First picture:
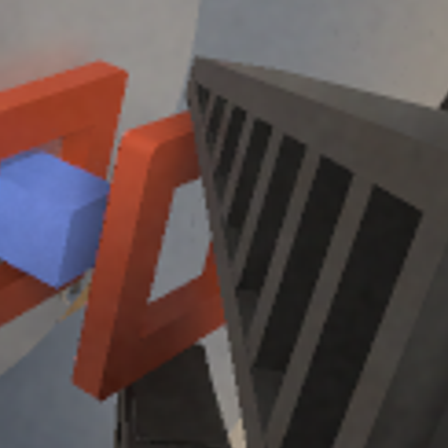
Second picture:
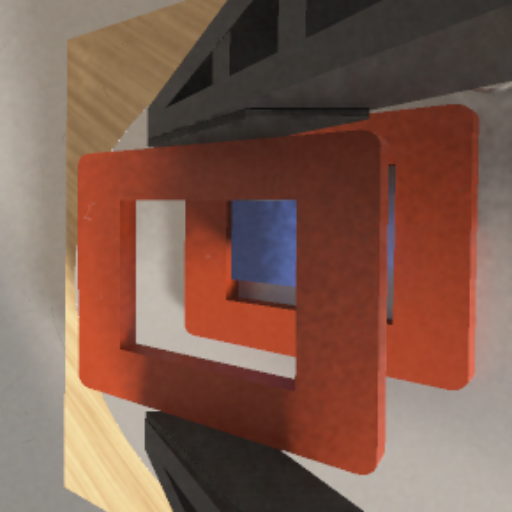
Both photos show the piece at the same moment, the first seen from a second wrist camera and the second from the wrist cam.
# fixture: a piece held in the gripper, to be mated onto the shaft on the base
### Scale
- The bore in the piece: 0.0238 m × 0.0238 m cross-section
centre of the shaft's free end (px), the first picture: (89, 237)
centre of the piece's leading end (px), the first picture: (175, 228)
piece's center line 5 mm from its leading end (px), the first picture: (203, 243)
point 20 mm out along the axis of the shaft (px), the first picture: (203, 294)
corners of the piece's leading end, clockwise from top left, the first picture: (120, 131), (276, 79), (216, 300), (68, 388)
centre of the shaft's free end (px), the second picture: (275, 242)
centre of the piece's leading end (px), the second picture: (211, 280)
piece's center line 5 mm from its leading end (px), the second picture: (196, 284)
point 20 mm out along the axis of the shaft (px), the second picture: (212, 248)
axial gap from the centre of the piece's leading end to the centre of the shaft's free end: 0.012 m
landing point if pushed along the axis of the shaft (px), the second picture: (246, 274)
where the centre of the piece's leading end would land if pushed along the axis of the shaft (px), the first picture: (110, 198)
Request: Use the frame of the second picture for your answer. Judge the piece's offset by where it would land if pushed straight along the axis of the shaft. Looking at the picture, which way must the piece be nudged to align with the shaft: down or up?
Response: Up
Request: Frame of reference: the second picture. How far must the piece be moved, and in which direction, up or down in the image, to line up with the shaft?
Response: 4 mm up
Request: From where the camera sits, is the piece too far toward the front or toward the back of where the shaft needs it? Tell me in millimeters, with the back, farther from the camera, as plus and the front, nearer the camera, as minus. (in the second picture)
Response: +5 mm
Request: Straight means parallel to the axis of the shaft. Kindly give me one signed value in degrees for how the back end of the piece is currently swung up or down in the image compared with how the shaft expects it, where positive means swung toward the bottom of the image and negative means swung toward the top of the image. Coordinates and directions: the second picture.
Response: +2°
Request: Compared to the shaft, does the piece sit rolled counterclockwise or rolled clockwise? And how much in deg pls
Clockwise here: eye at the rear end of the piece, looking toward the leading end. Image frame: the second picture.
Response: 0°
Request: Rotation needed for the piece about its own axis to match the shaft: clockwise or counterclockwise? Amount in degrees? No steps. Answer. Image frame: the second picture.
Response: 0°
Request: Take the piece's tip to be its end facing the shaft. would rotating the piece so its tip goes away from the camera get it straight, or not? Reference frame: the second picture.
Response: no
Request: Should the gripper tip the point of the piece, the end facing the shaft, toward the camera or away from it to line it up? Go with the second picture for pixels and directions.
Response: Toward the camera
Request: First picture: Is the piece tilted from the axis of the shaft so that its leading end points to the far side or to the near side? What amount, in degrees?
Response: 4° to the far side
